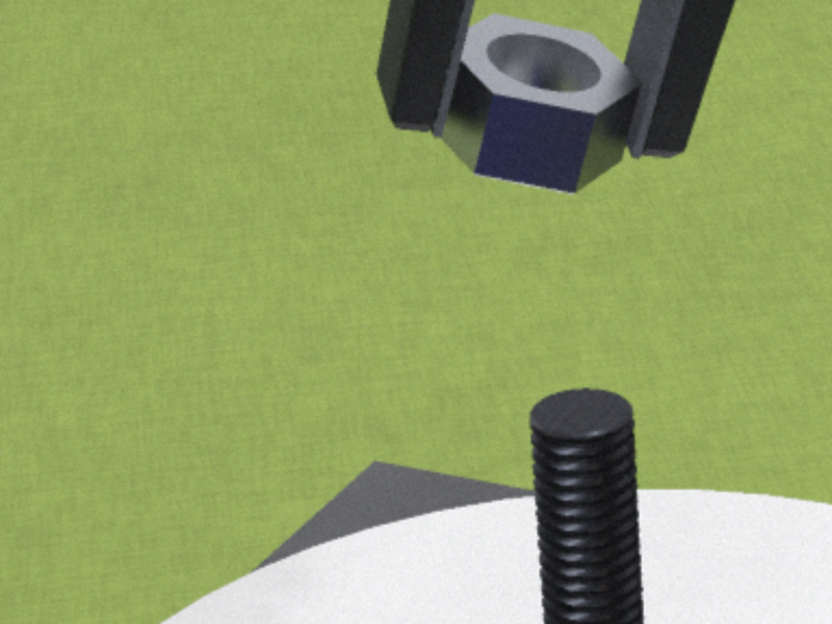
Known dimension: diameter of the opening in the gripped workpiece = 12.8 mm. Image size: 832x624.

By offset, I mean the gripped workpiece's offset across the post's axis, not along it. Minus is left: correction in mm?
4.6 mm
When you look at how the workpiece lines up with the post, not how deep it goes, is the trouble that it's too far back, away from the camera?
Yes
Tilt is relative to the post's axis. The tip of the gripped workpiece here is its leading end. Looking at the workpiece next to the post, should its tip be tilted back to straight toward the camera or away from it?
Its tip should be tilted back toward the camera.
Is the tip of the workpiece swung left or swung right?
It's swung left.
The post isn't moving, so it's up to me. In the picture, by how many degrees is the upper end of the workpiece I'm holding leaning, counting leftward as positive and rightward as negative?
-16°
